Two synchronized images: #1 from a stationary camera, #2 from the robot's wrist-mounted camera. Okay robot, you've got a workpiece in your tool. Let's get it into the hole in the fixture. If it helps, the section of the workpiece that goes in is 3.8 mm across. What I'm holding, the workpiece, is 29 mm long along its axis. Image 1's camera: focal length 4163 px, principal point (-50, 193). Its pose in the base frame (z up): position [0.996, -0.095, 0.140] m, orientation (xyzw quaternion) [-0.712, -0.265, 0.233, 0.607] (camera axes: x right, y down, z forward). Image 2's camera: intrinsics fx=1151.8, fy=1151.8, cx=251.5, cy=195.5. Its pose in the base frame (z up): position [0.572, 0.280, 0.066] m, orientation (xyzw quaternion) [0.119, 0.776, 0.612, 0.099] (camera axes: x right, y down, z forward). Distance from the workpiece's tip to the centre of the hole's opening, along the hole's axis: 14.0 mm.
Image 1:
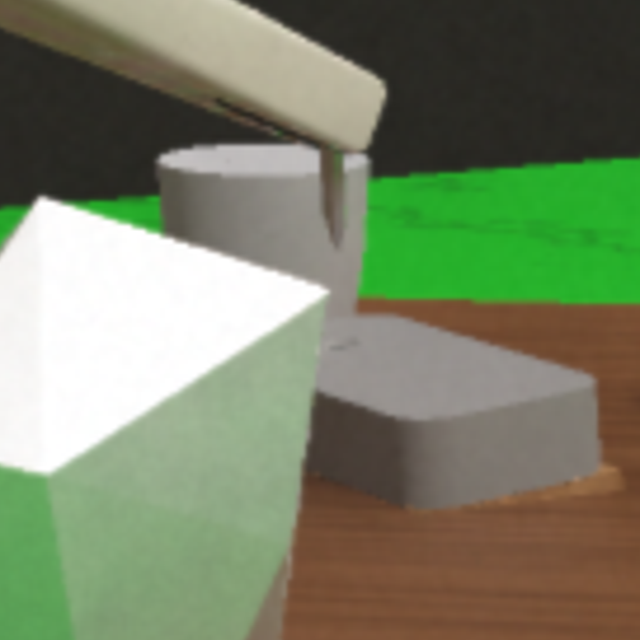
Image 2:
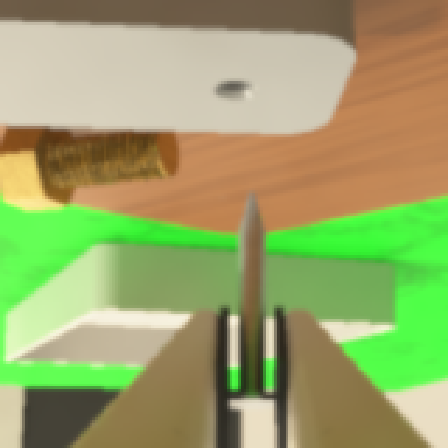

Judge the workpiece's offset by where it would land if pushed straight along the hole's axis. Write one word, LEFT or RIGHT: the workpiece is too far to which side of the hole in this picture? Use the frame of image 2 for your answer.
RIGHT
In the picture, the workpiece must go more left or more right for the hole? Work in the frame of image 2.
More left
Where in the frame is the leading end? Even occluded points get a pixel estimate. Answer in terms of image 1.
(338, 251)
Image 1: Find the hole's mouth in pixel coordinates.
(340, 342)
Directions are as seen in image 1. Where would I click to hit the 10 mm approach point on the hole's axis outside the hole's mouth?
(335, 280)
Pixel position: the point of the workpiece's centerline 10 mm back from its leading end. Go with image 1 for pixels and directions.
(333, 188)
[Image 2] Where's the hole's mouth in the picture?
(235, 90)
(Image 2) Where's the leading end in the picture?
(251, 192)
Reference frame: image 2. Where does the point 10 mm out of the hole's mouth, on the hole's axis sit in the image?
(235, 158)
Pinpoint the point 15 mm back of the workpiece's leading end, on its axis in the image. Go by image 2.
(251, 300)
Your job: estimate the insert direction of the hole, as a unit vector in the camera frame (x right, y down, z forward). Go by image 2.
[0.00, -0.95, 0.31]
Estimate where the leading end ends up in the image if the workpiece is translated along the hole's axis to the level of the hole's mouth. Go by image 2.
(251, 97)
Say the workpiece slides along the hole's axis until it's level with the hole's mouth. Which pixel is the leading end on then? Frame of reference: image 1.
(344, 337)
